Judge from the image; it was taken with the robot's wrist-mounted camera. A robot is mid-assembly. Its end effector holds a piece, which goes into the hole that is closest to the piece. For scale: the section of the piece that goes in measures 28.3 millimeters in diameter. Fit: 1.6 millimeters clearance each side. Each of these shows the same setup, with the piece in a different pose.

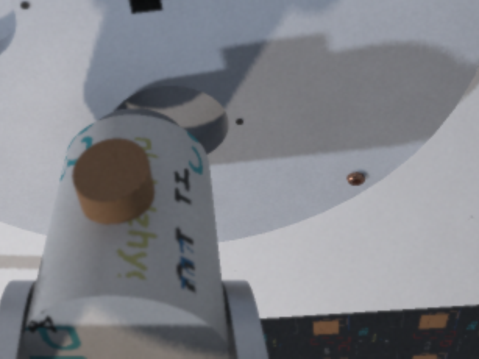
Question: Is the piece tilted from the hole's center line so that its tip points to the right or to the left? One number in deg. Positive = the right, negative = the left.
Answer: 2
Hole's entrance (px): [169, 127]

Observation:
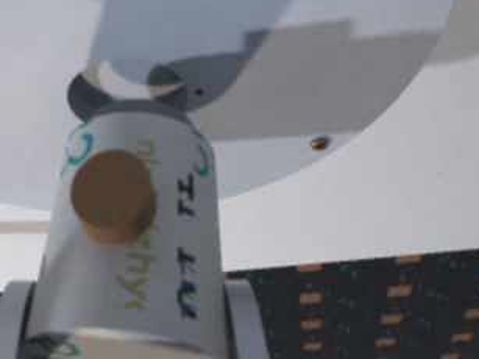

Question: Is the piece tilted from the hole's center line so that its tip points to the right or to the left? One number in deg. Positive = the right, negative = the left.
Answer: 5
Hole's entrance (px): [127, 99]
